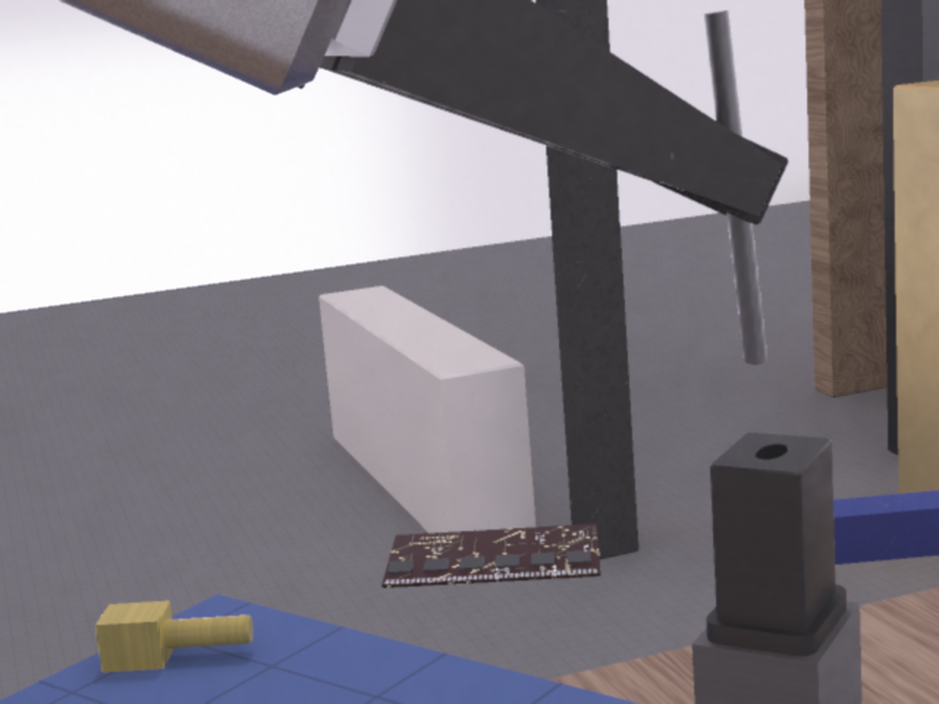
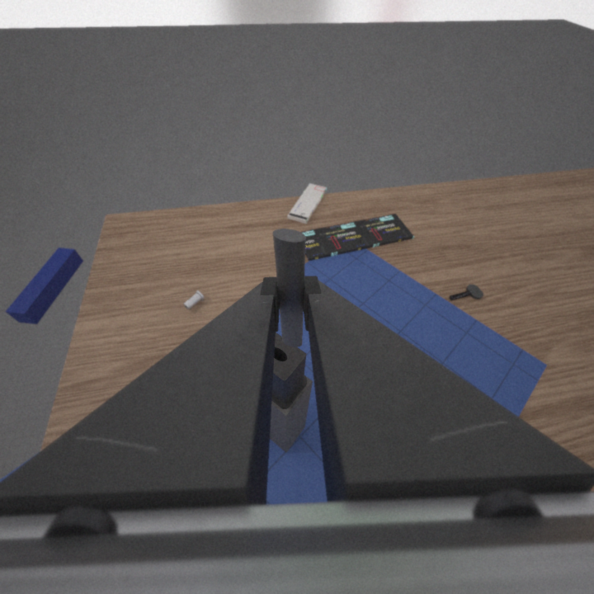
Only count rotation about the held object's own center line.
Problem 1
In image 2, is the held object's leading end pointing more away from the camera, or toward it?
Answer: away
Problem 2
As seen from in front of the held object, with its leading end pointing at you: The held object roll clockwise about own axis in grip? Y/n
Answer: no
